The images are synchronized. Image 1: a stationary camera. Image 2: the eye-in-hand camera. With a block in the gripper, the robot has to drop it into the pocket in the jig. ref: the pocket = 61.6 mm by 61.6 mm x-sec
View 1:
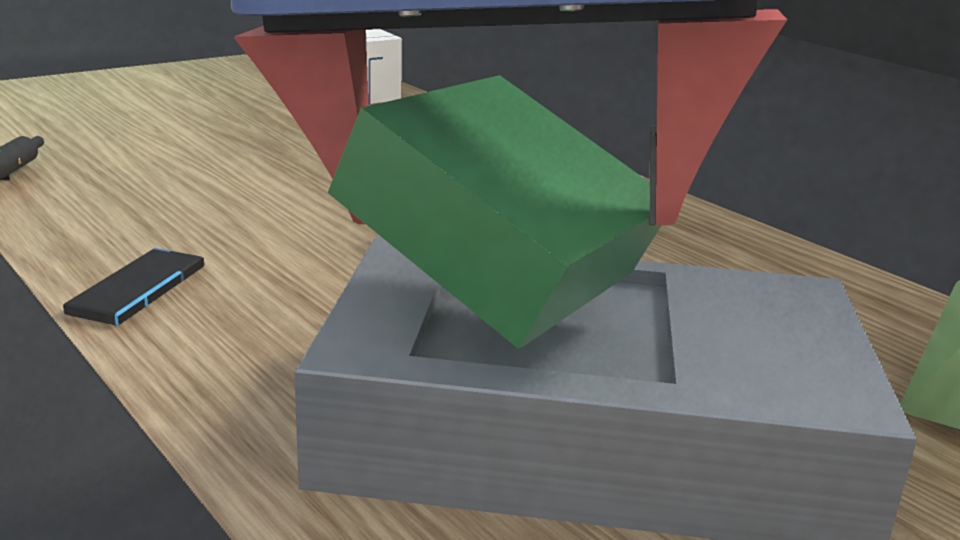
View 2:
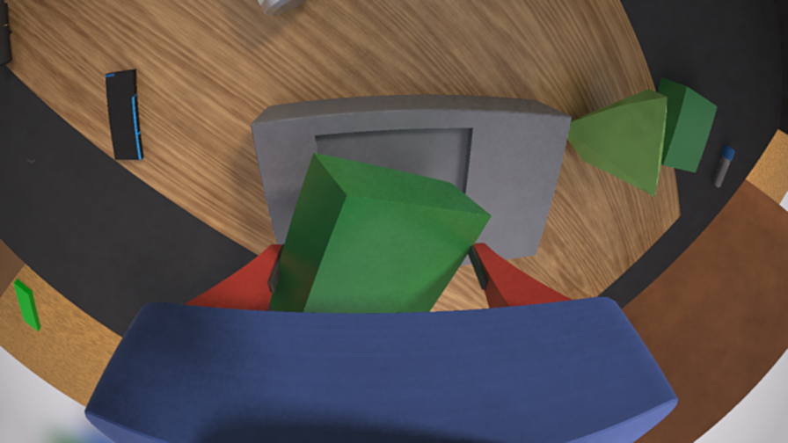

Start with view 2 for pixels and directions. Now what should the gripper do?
Tilt the block's tail end 20 degrees to the left and 11 degrees toward the viewer, pivoting on its leading end. Roll it 26 degrees anticlockwise, as seen from its tail end. Shift the block 16.8 mm to the right and 1.2 mm toward the viewer. Then push it straight in.

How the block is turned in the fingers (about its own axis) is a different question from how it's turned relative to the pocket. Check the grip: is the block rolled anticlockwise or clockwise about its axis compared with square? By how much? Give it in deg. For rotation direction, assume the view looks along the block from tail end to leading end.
26 degrees clockwise
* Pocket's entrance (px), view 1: [549, 310]
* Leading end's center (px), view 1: [488, 235]
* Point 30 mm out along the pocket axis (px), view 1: [558, 201]
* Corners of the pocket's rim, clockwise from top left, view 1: [450, 252], [665, 272], [676, 384], [409, 355]
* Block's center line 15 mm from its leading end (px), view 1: [513, 187]
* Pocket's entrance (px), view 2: [396, 200]
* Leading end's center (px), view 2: [361, 240]
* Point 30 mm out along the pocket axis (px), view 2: [410, 242]
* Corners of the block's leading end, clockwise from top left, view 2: [313, 152], [450, 182], [390, 290], [269, 300]
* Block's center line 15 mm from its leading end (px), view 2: [381, 267]
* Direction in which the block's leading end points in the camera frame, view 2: [-0.52, -0.59, 0.62]
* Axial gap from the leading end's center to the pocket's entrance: 20.8 mm
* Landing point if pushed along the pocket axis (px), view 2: [358, 211]
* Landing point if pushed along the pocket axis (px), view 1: [484, 310]
